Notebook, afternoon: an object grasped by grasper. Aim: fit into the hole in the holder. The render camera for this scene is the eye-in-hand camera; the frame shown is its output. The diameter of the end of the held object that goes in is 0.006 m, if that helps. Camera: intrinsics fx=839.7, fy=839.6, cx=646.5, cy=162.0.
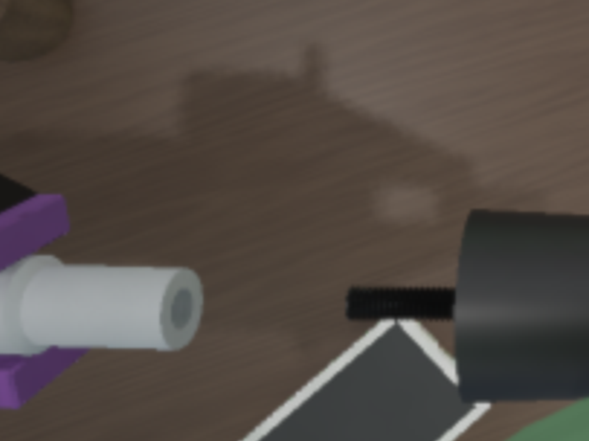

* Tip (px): (349, 303)
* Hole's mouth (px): (182, 308)
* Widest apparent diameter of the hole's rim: 42 px
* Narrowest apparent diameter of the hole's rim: 21 px
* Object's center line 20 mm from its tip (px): (470, 304)
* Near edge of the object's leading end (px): (344, 302)
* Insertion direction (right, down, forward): [-1.00, -0.03, -0.02]
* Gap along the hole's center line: 25.3 mm
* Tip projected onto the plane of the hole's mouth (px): (197, 298)
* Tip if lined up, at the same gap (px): (340, 313)

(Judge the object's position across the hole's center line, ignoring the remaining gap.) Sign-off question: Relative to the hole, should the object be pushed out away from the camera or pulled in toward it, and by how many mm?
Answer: In toward the camera, 4.3 mm

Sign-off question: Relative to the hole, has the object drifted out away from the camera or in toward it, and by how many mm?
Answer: Out away from the camera, 4.3 mm

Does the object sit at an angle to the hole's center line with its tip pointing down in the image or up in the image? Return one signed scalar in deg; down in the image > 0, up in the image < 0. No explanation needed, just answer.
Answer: 1
